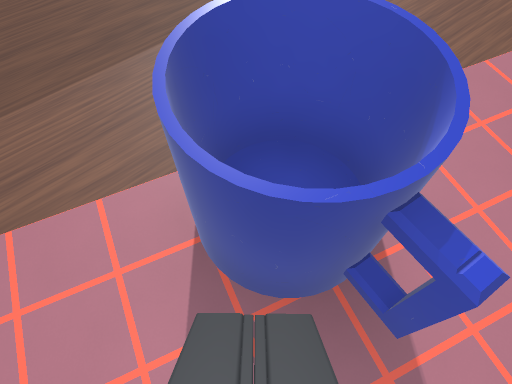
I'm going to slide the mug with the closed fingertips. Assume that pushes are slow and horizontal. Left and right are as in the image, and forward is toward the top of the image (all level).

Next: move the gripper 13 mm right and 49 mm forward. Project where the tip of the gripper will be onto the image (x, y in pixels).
(302, 159)

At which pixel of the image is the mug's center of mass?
(300, 177)

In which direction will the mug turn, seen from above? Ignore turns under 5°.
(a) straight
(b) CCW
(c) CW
a

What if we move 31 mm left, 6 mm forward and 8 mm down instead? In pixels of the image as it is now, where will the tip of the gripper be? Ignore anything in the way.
(116, 332)

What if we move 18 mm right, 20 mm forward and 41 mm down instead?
(309, 303)

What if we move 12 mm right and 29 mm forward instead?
(304, 227)

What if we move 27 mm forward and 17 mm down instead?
(253, 256)
